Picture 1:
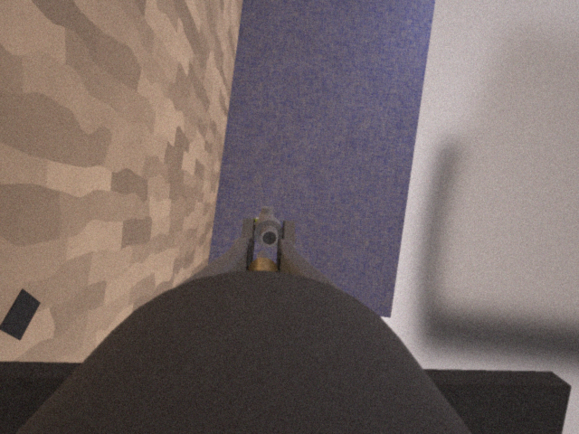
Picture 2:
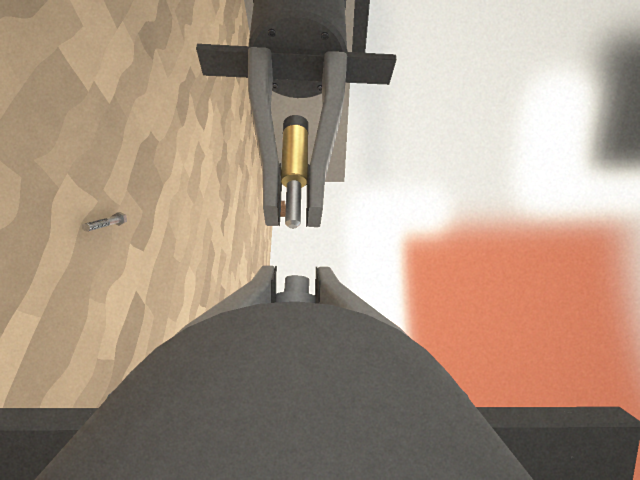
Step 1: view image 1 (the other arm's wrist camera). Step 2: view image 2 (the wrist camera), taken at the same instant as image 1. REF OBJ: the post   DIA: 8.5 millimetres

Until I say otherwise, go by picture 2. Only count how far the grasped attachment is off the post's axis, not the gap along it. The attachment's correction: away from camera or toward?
Toward the camera.
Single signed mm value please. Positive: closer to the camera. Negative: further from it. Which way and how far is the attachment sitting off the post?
-4.9
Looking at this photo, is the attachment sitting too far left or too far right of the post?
It's sitting too far right.
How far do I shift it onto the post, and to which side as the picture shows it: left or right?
3.2 mm to the left
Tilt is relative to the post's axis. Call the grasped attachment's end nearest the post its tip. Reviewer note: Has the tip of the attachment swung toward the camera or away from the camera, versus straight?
The tip has swung 5° toward the camera.
